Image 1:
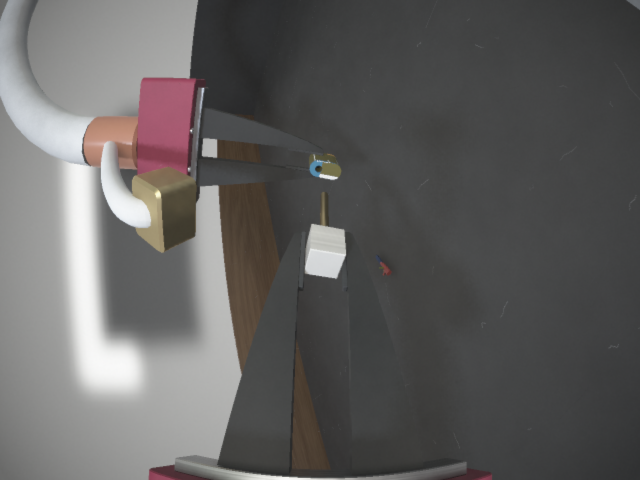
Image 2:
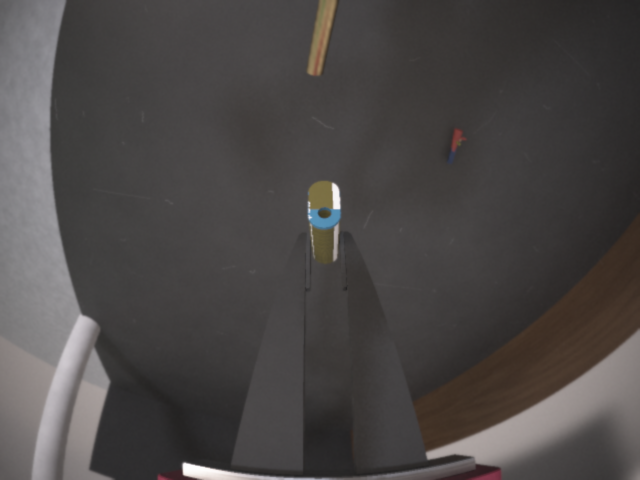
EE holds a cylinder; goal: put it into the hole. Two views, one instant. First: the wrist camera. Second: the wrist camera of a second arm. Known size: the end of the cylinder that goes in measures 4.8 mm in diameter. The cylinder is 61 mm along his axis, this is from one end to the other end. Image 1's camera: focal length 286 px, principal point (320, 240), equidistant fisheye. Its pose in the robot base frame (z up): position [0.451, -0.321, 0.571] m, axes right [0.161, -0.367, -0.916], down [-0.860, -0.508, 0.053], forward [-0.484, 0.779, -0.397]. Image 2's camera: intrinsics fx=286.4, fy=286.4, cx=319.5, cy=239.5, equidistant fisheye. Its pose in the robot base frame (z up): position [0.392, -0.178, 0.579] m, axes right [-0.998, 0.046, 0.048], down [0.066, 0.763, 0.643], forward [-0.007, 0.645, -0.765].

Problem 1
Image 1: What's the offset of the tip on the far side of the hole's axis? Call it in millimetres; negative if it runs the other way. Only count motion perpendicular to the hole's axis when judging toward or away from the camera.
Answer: -1.6
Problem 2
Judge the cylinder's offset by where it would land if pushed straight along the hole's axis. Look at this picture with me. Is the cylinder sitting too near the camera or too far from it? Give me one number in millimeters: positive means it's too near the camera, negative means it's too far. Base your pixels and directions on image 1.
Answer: +1.6 mm
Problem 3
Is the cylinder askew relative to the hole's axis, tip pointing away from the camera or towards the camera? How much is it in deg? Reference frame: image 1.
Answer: towards, 9.8°
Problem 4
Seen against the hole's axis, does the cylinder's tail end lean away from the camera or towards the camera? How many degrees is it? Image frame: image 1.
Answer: away, 9.8°
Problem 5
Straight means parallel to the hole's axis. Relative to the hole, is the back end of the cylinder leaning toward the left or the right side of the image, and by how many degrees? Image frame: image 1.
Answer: Toward the left side, 5.8 degrees
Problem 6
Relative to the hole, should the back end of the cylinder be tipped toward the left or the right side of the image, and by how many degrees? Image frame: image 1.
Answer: Toward the right side, 5.8 degrees
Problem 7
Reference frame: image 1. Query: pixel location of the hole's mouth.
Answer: (318, 169)
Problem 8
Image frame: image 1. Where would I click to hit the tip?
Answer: (324, 195)
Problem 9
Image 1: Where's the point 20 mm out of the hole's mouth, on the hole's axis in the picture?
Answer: (320, 175)
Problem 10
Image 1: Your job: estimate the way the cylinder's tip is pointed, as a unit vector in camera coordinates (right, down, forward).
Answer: [0.01, -0.65, 0.76]
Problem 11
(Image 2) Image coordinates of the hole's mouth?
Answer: (324, 212)
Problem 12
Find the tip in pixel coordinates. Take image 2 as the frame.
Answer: (314, 71)
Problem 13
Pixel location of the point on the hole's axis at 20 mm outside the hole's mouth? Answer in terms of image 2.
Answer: (323, 182)
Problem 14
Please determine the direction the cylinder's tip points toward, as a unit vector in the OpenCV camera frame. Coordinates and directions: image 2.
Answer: [-0.17, 0.49, 0.86]
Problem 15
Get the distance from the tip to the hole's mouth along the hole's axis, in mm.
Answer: 66.5 mm
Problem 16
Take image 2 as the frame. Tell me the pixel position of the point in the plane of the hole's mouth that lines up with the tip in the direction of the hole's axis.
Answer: (320, 213)
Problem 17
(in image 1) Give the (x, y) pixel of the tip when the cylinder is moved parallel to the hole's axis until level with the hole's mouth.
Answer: (319, 167)
